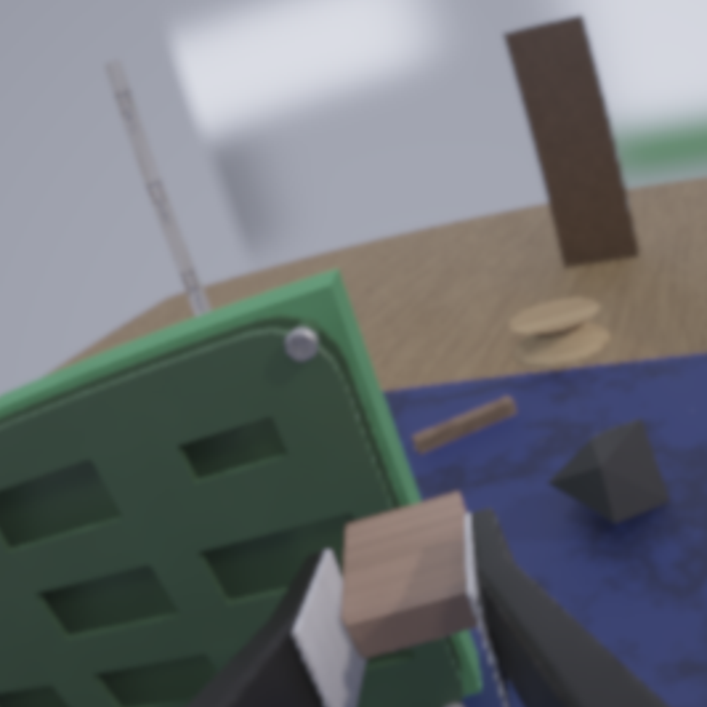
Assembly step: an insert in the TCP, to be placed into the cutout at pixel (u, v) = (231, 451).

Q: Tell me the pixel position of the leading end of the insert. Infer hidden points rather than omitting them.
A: (409, 525)
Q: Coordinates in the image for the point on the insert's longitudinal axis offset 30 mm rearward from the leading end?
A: (416, 615)
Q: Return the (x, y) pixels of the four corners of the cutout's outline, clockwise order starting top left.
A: (176, 445), (271, 415), (289, 456), (195, 483)
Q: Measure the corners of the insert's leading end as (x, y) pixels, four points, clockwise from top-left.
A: (349, 523), (456, 492), (468, 527), (364, 557)
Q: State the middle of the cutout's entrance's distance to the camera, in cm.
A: 16.0 cm
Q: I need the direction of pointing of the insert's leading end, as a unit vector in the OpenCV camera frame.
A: [-0.10, -0.41, 0.91]
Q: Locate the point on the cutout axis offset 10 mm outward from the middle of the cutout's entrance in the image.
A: (221, 472)
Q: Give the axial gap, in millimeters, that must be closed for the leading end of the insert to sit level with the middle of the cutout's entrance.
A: 17 mm
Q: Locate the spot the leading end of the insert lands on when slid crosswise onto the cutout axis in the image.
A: (214, 488)
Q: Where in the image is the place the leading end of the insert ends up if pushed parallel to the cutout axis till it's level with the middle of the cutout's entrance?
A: (409, 485)
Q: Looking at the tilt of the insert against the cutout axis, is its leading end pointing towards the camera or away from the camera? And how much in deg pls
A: away, 3.2°
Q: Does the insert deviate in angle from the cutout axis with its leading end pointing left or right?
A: left
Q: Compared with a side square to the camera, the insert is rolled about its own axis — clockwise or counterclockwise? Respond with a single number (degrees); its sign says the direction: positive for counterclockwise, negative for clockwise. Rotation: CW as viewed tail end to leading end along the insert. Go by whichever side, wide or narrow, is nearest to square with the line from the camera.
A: 13.7
